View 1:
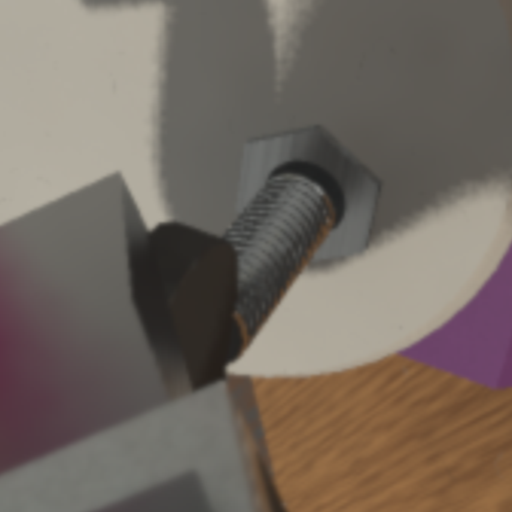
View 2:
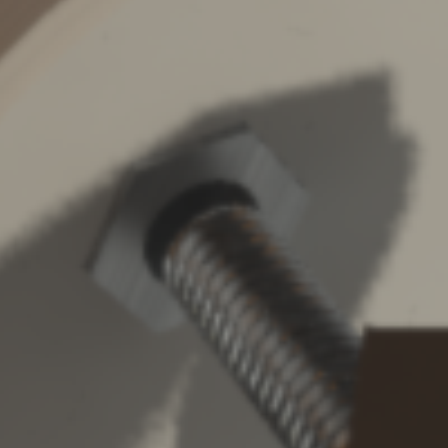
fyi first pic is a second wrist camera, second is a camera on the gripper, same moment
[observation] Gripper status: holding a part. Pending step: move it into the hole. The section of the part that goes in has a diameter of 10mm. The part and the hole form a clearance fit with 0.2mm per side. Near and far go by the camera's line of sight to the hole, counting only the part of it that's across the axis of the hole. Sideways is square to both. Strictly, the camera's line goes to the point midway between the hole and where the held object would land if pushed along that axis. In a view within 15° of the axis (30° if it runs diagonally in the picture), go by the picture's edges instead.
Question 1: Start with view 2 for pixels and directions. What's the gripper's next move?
It's lined up and straight, so guide it straight in.
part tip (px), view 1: [297, 208]
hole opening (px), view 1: [304, 198]
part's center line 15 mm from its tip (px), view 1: [247, 274]
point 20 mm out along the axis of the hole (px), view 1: [238, 285]
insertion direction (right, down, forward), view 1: [0.47, -0.54, 0.70]
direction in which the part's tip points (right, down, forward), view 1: [0.47, -0.54, 0.70]
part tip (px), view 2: [216, 253]
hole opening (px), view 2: [202, 235]
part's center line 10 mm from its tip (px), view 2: [276, 330]
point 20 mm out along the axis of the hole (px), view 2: [323, 391]
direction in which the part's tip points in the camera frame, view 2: [-0.52, -0.69, 0.51]
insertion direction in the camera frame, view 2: [-0.52, -0.69, 0.51]
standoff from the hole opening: 3 mm
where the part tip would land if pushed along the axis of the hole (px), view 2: [202, 235]
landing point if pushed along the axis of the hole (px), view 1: [304, 198]
